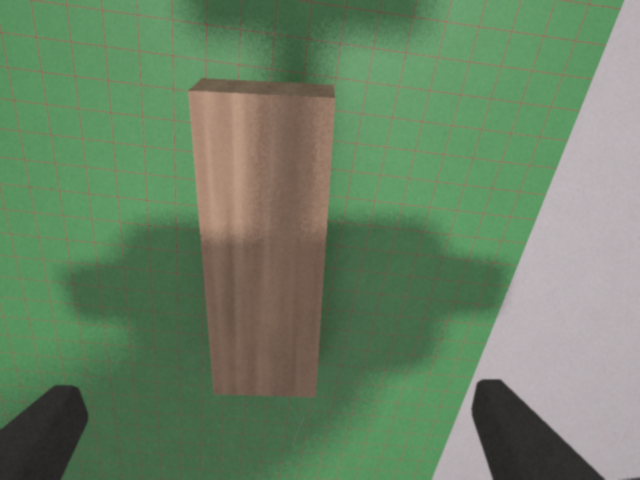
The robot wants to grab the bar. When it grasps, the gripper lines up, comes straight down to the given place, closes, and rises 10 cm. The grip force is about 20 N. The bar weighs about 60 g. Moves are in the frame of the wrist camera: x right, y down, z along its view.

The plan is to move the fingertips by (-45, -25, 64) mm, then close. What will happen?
A finger hits the bar on the way in.

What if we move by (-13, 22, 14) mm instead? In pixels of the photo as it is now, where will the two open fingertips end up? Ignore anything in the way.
(61, 466) and (409, 461)

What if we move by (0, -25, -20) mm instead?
(35, 309) and (505, 303)

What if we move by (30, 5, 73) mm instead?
(251, 351) and (490, 347)
